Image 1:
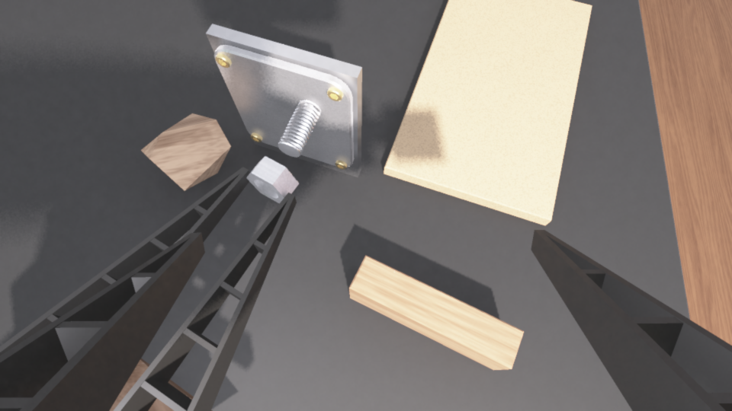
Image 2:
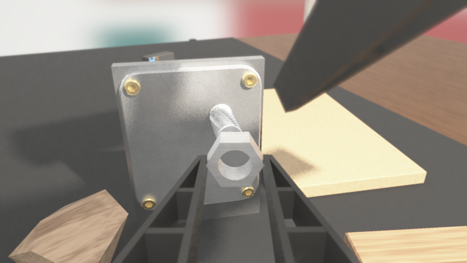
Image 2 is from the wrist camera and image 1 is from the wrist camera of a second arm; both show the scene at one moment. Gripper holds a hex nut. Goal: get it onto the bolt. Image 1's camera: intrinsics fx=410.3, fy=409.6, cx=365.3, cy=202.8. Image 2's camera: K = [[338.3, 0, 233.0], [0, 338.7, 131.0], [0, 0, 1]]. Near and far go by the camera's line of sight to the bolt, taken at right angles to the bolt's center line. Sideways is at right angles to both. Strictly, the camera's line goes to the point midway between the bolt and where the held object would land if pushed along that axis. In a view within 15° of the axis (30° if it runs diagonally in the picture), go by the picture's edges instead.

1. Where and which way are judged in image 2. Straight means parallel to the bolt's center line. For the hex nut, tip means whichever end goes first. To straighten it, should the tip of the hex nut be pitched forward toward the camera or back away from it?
The tip should be pitched forward toward the camera.
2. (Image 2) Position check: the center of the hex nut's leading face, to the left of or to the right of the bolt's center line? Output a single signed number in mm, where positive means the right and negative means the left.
-0.4
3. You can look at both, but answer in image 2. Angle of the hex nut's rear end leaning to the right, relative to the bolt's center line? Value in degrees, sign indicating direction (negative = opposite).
-9
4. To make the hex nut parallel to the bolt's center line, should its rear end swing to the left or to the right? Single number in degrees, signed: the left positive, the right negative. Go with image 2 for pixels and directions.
-9
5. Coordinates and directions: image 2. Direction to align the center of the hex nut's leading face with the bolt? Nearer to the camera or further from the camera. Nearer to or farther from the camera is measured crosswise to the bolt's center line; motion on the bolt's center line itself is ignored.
nearer
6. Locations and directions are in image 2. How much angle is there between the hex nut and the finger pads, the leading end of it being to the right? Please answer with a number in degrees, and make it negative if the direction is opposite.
0
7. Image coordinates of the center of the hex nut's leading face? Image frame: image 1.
[279, 172]
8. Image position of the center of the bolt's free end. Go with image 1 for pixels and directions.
[288, 150]
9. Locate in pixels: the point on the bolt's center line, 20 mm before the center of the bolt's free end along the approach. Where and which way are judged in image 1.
[267, 194]
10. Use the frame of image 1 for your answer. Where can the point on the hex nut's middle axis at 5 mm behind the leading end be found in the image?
[271, 181]
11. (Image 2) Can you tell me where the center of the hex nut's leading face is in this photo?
[234, 153]
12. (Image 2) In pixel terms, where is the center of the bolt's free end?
[230, 137]
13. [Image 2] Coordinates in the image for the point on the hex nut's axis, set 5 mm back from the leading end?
[235, 160]
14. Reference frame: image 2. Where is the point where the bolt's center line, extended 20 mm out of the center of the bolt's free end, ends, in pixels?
[241, 166]
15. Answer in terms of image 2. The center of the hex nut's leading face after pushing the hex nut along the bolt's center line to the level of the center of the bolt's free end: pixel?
[229, 140]
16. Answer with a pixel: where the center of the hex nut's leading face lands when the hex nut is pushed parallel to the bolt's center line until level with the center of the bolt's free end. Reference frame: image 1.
[289, 151]
